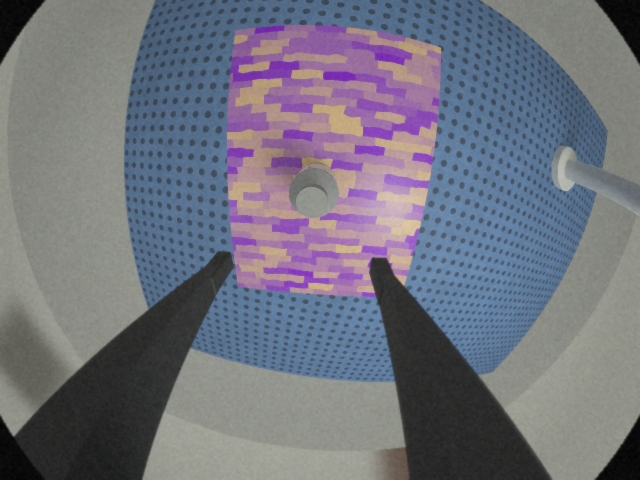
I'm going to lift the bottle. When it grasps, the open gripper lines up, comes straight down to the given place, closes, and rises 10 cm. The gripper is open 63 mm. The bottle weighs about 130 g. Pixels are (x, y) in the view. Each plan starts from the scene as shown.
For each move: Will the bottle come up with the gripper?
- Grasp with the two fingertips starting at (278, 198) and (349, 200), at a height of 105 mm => Yes
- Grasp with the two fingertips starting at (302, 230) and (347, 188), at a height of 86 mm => No
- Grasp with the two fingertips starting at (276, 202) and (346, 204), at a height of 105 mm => Yes
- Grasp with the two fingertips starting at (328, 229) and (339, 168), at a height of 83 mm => No
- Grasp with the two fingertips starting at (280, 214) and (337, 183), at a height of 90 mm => Yes
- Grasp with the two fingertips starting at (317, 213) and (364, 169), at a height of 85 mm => No
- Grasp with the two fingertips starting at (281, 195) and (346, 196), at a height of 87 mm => Yes
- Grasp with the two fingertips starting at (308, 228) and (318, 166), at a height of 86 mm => Yes
